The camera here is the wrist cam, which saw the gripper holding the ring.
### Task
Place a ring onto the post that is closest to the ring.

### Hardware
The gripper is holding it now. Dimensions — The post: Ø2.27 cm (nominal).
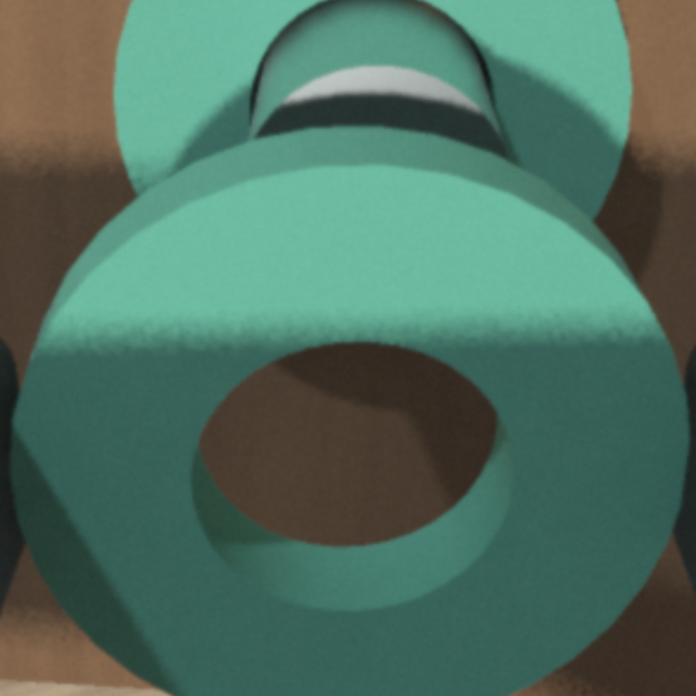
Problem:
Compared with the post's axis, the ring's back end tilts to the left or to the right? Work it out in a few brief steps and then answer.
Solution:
Leading end at (348, 425)
10 mm back along its center line: (354, 497)
If it were straight, that would be at (347, 497)
The difference has a component of 6.9 px to the right
At about 13.56 px/mm, that's 6.9 / 13.56 = 0.5 mm
Its back end leans asin(0.5 / 10) = 3° that way, so its leading end points to the left
Answer: Right
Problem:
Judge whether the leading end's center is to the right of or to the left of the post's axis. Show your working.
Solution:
Leading end at (348, 425), post at (376, 199)
Gap along the axis ≈ 10.8 mm
Pushed straight on, it lands at (348, 360)
Its miss has a component of 30.4 px to the left
Scale that way ≈ 11.71 px/mm
Offset = 30.4 / 11.71 = 2.6 mm
Answer: Left
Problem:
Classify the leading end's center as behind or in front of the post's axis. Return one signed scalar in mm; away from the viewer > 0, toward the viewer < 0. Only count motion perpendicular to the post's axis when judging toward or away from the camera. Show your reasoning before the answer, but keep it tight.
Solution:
Leading end at (348, 425), post at (376, 199)
Gap along the axis ≈ 10.8 mm
Pushed straight on, it lands at (348, 360)
Its miss has a component of 160.0 px away from the viewer
Scale that way ≈ 10.56 px/mm
Offset = 160.0 / 10.56 = 15.2 mm
Answer: +15.2
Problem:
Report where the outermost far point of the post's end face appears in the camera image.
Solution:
(377, 321)
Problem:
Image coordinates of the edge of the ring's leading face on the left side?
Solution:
(32, 439)
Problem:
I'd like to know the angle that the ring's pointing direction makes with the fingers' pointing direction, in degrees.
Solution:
3 degrees
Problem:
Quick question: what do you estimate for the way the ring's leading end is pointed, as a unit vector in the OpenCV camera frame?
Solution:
[-0.05, -0.45, 0.89]
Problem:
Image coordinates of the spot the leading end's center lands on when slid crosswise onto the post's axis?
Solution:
(378, 253)
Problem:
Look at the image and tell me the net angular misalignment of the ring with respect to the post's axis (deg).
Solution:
3 degrees
